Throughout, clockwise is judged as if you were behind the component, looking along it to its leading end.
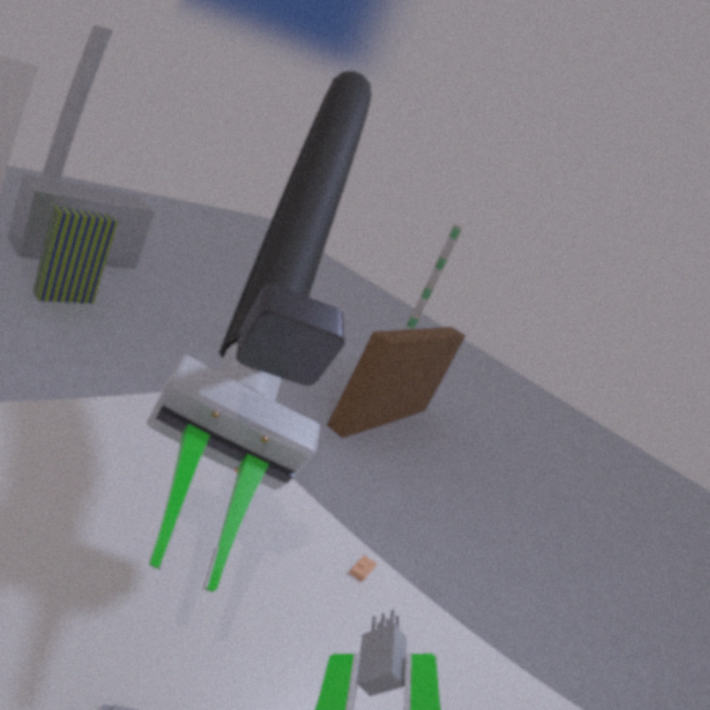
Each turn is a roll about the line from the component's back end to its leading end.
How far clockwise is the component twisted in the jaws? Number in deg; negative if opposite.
-28

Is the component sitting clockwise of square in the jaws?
No
